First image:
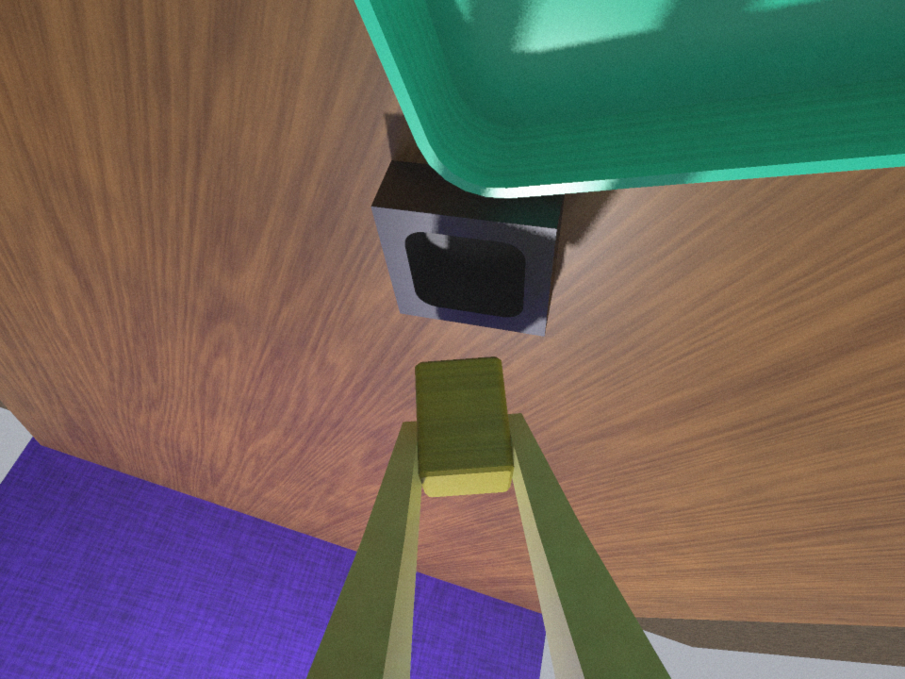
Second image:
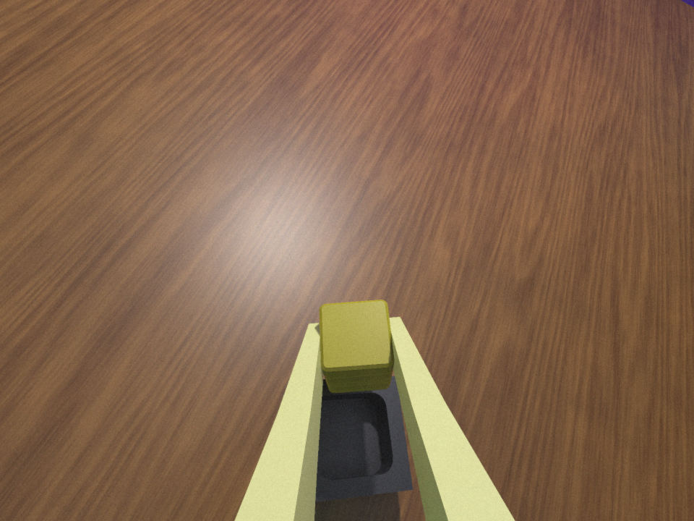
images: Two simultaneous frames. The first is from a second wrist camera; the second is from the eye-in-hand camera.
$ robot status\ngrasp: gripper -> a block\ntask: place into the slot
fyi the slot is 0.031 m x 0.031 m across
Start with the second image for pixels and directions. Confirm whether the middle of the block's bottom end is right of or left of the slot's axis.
left

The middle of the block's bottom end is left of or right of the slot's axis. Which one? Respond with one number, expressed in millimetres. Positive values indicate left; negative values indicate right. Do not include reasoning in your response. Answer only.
+2.7

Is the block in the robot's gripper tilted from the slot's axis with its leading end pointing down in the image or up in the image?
down

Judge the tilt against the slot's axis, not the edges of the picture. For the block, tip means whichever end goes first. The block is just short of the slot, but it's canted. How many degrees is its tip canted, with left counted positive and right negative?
-17°

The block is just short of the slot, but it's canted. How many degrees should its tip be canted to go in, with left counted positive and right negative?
+17°

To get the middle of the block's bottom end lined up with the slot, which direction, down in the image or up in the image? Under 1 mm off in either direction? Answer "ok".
down

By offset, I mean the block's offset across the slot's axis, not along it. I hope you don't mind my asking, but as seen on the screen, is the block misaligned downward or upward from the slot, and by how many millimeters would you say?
Upward, 25.0 mm

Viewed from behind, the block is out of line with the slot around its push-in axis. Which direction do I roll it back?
Counterclockwise

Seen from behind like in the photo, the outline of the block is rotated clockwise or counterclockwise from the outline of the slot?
clockwise
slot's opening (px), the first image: [466, 277]
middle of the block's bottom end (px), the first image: [459, 376]
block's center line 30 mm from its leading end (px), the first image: [466, 480]
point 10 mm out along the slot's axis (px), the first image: [457, 308]
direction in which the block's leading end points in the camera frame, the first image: [-0.06, -0.88, 0.48]
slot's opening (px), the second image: [353, 433]
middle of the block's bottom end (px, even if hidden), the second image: [357, 361]
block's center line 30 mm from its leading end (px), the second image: [355, 334]
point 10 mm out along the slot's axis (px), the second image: [360, 431]
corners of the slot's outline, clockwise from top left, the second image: [313, 395], [384, 391], [395, 472], [318, 481]
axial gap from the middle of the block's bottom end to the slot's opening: 16.0 mm
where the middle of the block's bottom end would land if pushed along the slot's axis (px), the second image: [347, 370]
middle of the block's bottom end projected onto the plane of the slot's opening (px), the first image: [471, 330]

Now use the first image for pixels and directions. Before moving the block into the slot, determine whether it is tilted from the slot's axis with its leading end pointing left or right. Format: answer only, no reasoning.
left

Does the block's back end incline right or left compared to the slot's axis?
right
